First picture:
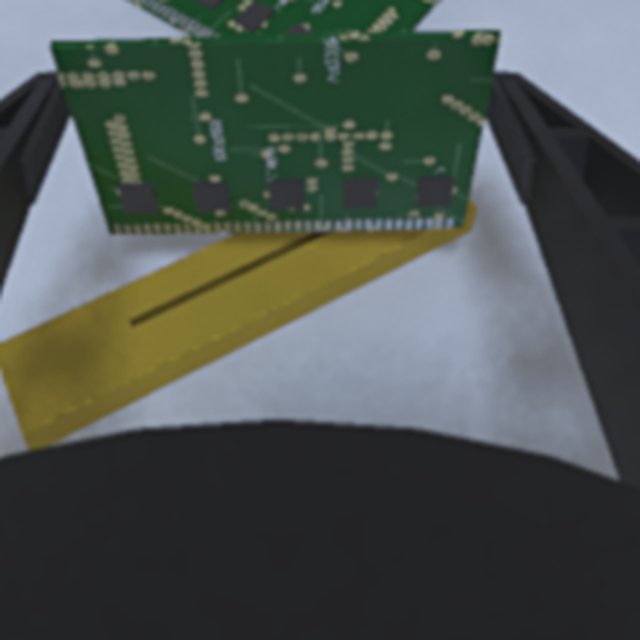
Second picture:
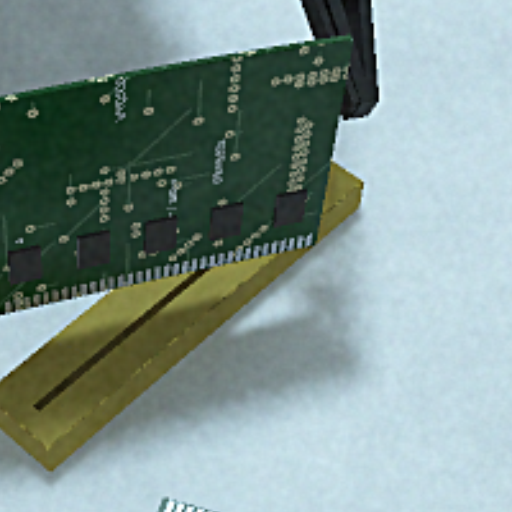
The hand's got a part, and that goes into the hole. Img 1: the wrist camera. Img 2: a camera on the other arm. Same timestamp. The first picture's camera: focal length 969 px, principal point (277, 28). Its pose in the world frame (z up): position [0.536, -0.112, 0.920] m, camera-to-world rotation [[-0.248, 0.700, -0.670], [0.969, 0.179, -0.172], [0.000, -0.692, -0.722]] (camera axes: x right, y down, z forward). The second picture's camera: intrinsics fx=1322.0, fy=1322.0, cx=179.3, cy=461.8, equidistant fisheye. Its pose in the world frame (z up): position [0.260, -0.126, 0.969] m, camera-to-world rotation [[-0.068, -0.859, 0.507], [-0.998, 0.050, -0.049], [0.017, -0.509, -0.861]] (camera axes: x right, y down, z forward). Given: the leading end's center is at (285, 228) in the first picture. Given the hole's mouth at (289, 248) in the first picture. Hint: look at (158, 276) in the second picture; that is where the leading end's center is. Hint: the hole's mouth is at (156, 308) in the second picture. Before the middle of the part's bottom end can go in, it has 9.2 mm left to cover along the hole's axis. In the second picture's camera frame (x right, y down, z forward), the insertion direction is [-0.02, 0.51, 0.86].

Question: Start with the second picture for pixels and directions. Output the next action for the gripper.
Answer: Swing the part's upper end 2.0° closer to the camera, pivoting on its leading end. Turn it 28.5° counterclockwise, as seen from its upper end. Move the part 1.3 mm closer to the camera. Then guide it straight in.

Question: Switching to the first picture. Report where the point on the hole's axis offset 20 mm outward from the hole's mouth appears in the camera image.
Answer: (289, 193)

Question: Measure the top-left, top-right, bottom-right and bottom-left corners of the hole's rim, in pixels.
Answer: (133, 317), (423, 179), (428, 185), (137, 325)

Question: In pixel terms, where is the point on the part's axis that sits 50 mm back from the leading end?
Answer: (275, 69)

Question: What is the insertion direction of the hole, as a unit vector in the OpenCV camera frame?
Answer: [0.00, 0.69, 0.72]

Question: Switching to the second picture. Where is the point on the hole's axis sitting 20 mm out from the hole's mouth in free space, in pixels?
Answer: (156, 248)

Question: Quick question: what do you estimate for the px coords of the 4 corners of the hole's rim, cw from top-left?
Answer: (36, 402), (258, 219), (265, 223), (43, 408)

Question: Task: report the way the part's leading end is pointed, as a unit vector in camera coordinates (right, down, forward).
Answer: [-0.05, 0.54, 0.84]

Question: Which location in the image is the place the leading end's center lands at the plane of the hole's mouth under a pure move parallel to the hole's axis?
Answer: (158, 303)

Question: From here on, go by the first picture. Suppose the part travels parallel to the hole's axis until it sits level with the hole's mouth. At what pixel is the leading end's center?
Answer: (285, 252)
